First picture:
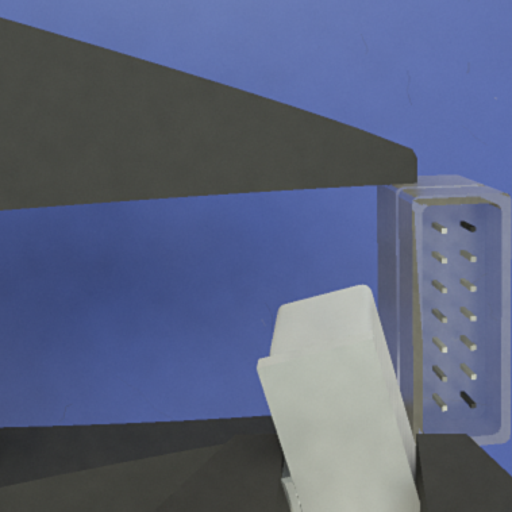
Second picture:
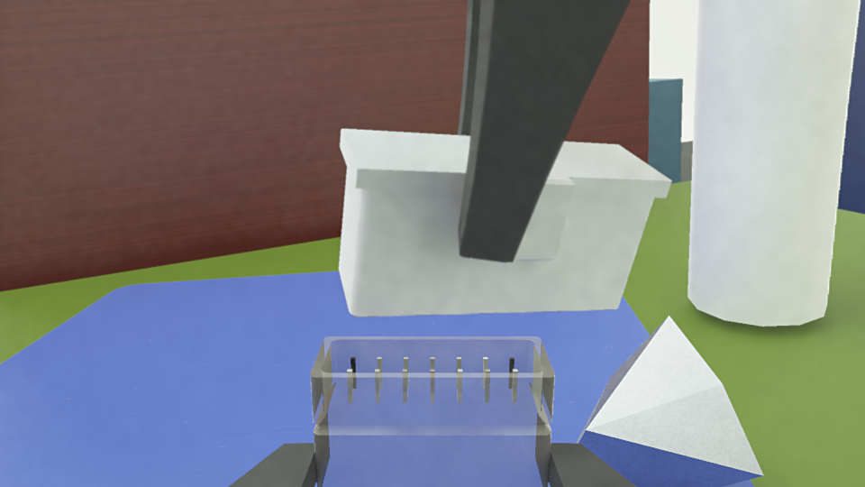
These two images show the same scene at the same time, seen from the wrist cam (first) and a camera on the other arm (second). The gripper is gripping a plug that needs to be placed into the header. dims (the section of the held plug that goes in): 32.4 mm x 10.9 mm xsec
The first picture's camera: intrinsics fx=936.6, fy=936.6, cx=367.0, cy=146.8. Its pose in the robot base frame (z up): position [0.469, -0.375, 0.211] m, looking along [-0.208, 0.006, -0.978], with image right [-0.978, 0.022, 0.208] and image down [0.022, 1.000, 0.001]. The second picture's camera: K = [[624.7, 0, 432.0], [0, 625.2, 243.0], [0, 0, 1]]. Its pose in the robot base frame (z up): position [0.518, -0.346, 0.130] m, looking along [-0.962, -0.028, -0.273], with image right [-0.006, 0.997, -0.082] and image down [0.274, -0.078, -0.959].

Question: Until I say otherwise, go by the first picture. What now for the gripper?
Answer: Tilt the plug's tail end 11° right and 8° up in the image, pivoting on its leading end. Twist it 15° clockwise, as seen from its tail end. Shift the plug 18.0 mm right and 5.8 mm up in the image. Then push it straight in.
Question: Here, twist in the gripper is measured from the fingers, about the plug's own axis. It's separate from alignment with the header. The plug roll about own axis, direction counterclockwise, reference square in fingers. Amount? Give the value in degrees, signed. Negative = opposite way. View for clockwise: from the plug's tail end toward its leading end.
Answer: 15
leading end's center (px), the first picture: [359, 419]
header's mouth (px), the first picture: [462, 322]
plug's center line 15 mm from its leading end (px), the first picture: [361, 495]
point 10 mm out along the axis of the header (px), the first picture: [486, 343]
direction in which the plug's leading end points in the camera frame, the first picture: [-0.02, -0.23, 0.97]
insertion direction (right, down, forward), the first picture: [-0.21, -0.08, 0.98]
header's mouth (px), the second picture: [432, 355]
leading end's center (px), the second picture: [479, 288]
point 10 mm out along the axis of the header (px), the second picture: [432, 294]
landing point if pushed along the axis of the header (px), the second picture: [476, 419]
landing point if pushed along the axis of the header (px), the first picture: [334, 371]
